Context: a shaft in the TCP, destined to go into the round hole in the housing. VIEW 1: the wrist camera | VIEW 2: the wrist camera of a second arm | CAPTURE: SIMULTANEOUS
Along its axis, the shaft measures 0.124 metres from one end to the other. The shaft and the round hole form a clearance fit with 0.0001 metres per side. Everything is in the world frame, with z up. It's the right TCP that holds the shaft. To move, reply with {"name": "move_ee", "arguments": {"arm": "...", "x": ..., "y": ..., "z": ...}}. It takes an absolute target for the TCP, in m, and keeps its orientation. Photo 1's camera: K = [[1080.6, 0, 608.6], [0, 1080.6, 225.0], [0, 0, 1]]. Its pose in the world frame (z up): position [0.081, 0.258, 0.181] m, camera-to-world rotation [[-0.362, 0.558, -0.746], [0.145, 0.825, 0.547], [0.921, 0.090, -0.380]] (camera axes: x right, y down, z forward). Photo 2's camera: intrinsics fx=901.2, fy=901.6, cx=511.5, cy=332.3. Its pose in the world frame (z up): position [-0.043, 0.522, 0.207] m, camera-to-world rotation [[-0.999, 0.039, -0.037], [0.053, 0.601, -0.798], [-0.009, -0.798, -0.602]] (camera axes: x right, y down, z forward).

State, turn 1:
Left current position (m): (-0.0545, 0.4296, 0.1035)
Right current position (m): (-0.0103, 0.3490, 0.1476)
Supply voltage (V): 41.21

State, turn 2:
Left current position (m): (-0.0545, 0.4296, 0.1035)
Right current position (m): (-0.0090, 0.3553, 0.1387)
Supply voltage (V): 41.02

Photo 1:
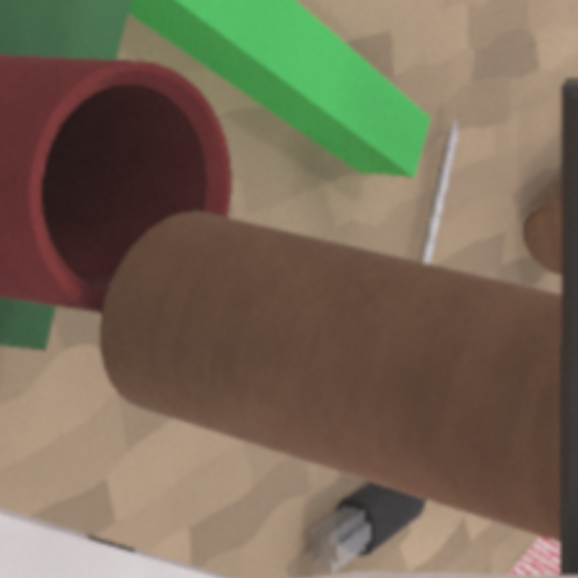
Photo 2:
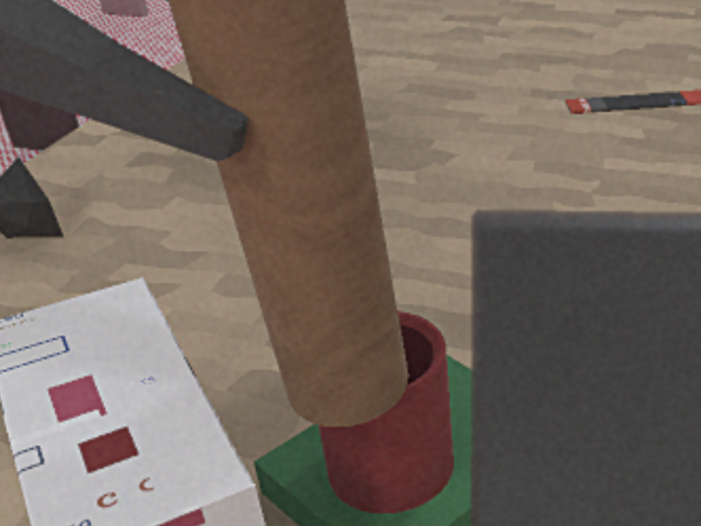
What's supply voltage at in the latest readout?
41.02 V

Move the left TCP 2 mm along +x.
{"name": "move_ee", "arguments": {"arm": "left", "x": -0.0525, "y": 0.4296, "z": 0.1035}}
